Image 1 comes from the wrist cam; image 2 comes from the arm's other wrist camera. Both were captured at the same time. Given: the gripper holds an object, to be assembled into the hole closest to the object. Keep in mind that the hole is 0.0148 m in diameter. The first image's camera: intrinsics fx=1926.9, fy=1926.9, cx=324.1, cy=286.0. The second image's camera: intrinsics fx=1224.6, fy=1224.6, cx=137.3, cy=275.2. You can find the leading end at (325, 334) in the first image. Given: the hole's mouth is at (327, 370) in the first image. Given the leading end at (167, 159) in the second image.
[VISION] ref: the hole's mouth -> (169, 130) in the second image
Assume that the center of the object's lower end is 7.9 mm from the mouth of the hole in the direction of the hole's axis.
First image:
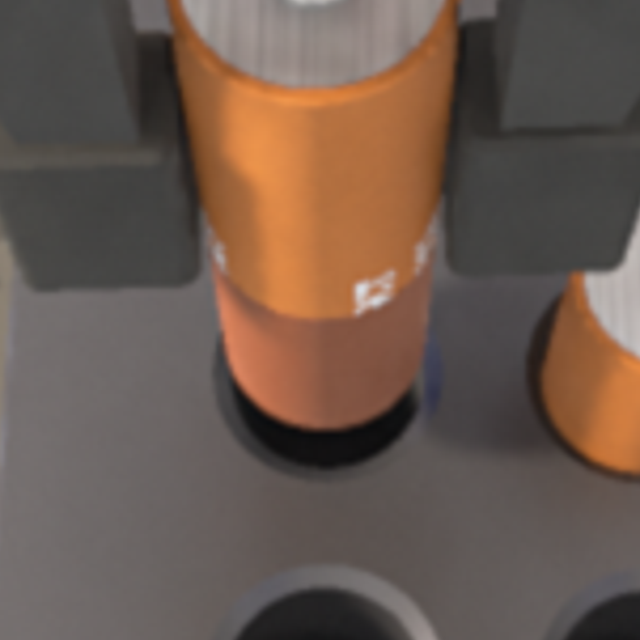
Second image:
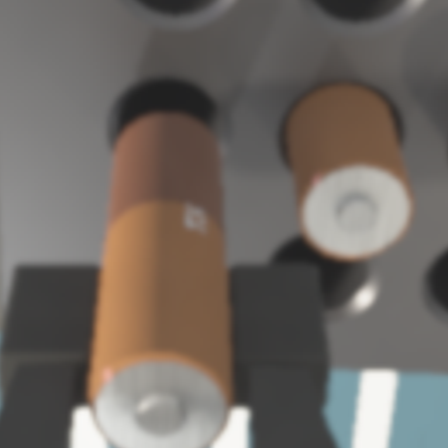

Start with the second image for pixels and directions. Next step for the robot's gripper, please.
It's lined up and straight, so push it straight in.
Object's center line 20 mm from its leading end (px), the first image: (321, 221)
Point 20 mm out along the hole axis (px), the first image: (324, 270)
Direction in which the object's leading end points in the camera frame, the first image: [0.01, 0.37, 0.93]
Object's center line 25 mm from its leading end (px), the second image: (164, 267)
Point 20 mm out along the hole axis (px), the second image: (167, 207)
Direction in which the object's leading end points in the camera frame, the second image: [0.03, -0.58, 0.82]
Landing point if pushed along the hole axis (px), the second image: (168, 131)
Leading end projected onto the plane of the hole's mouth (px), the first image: (326, 371)
